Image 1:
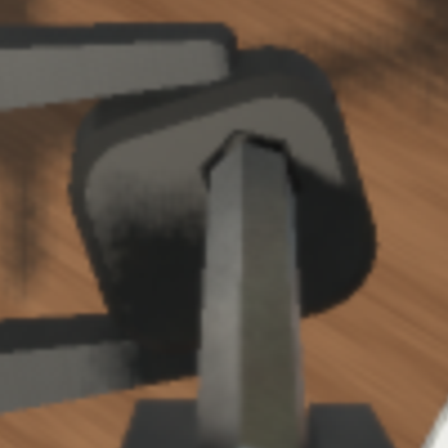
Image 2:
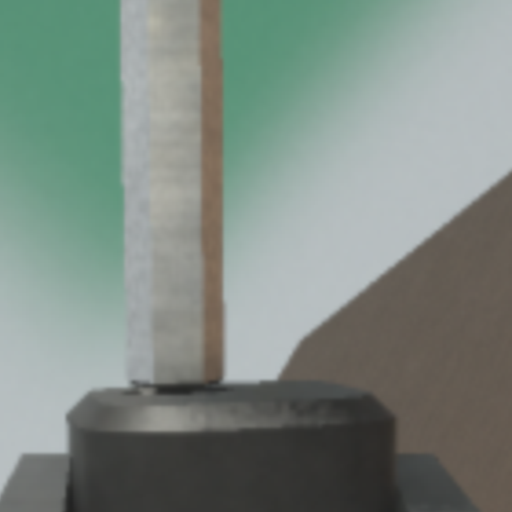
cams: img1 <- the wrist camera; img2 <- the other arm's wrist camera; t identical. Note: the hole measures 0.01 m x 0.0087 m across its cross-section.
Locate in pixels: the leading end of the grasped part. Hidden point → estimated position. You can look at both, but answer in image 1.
(251, 181)
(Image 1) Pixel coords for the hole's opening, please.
(250, 178)
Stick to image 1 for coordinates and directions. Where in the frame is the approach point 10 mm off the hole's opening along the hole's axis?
(254, 205)
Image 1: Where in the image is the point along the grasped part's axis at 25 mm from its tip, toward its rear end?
(251, 259)
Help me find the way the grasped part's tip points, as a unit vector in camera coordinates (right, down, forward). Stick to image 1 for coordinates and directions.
[0.03, -0.42, 0.91]
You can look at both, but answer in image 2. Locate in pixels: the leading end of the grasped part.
(175, 384)
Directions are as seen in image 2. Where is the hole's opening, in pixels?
(174, 391)
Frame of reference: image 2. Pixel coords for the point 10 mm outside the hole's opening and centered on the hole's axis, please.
(171, 283)
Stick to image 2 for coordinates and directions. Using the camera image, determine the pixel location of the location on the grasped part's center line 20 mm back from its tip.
(173, 166)
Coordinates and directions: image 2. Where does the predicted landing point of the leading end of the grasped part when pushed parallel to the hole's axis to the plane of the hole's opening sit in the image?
(176, 391)
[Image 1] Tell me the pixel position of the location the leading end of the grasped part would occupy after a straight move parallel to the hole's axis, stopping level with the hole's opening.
(251, 179)
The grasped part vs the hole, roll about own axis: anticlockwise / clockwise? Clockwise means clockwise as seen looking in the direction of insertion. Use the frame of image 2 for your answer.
clockwise
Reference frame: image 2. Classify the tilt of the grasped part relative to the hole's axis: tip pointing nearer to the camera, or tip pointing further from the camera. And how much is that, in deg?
2 deg further
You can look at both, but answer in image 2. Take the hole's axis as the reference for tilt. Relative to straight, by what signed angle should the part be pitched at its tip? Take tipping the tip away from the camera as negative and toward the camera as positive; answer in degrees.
+2°
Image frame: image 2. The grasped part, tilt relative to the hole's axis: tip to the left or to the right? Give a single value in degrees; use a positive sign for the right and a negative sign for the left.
-1
